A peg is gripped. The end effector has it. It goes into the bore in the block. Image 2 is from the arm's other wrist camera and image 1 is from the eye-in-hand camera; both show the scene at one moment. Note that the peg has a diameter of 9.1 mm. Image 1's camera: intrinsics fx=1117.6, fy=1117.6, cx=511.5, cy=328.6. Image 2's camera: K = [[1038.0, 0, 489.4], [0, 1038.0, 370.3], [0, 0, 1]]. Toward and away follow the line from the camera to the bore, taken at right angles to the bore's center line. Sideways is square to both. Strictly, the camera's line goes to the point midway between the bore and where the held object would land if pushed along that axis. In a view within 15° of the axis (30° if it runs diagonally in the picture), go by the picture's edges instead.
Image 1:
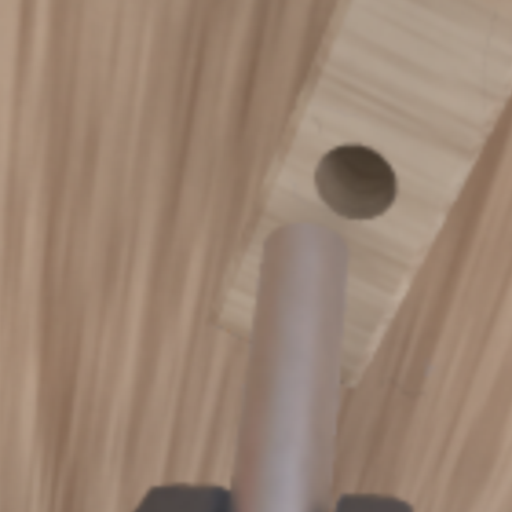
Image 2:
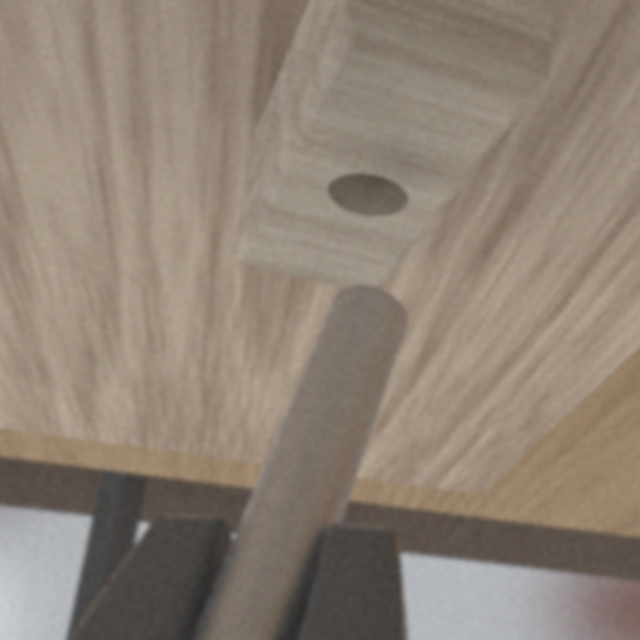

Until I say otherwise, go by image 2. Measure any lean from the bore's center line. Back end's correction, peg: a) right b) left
a
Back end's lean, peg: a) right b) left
b
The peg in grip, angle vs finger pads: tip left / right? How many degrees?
6 degrees right
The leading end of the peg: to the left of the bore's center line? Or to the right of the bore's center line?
Right
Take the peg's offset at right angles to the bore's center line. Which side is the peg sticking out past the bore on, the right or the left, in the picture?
right
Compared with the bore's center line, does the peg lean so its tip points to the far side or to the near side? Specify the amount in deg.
18 degrees to the far side
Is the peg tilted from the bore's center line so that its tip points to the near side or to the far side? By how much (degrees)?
18 degrees to the far side
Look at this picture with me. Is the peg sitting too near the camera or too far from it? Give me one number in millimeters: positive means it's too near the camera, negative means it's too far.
+1 mm
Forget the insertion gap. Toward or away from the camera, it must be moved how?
Away from the camera
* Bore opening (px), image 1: (355, 183)
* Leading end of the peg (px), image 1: (306, 252)
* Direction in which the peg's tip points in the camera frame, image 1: [-0.03, -0.79, 0.61]
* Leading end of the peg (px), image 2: (370, 314)
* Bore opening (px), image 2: (368, 195)
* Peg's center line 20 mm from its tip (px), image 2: (319, 448)
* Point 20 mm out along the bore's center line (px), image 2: (348, 345)
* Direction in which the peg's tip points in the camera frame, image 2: [0.19, -0.73, 0.66]
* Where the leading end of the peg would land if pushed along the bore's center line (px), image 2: (385, 193)
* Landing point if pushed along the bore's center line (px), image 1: (337, 187)
